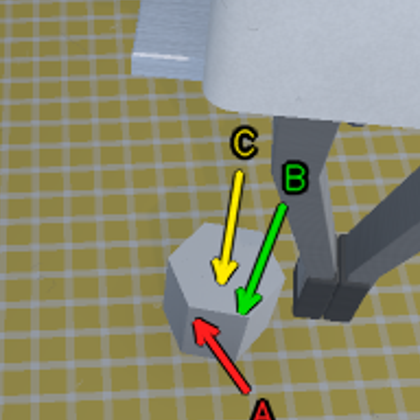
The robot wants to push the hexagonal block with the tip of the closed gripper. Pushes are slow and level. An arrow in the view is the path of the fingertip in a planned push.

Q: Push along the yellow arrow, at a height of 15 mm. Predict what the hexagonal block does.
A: It slides along with almost no turn.
